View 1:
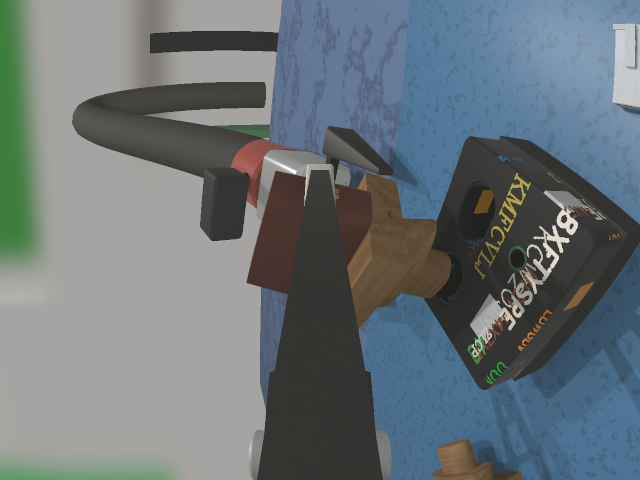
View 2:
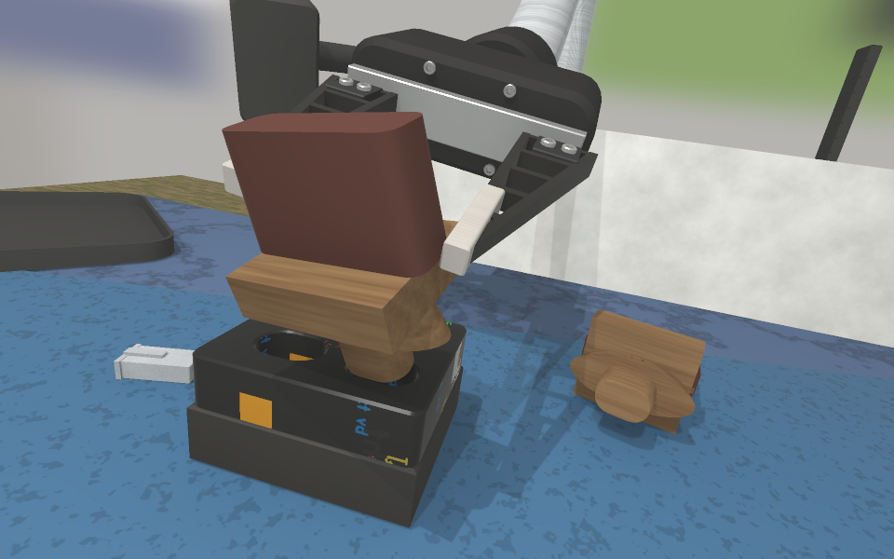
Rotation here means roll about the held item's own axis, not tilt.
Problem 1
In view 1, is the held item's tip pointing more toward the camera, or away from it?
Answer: Away

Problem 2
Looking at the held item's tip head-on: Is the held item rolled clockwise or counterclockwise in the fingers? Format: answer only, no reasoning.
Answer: Counterclockwise

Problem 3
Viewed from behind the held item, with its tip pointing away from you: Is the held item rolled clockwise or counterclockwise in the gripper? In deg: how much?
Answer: Clockwise, 6.5°

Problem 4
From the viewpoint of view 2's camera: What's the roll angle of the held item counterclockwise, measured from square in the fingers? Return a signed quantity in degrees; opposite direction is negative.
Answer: -6.5

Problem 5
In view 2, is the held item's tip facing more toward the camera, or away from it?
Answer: Away
